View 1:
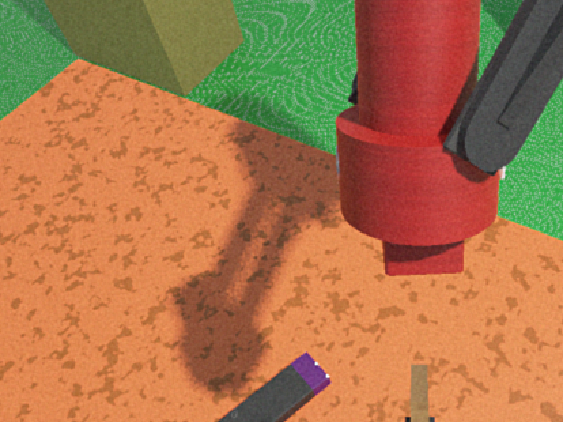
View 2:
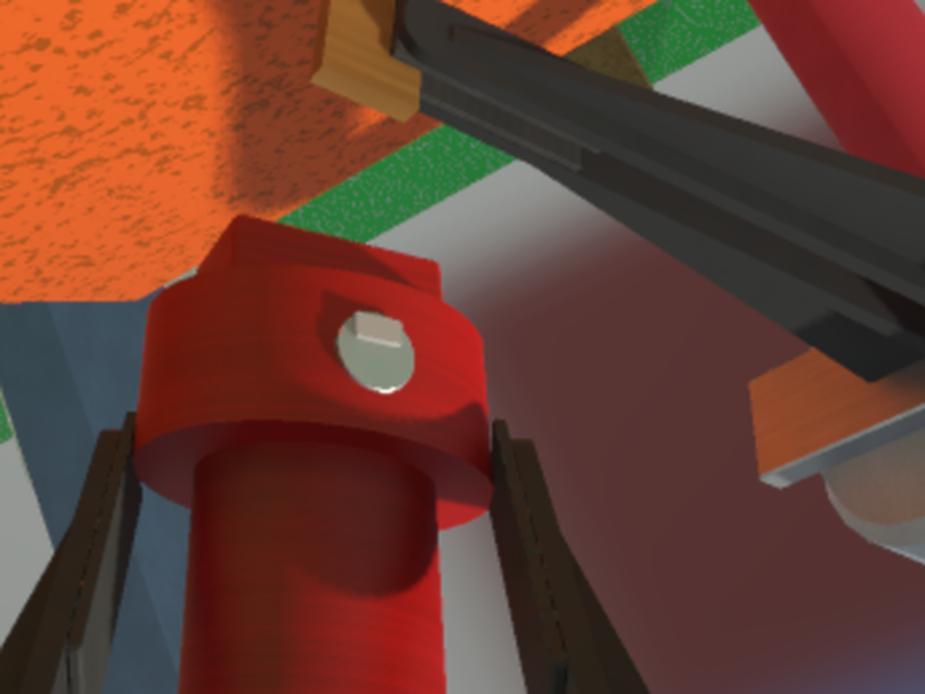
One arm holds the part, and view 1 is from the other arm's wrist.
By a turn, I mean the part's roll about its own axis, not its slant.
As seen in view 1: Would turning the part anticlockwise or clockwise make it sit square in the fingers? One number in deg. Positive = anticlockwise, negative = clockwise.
23
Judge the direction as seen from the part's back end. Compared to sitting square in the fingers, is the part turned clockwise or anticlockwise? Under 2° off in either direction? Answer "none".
clockwise
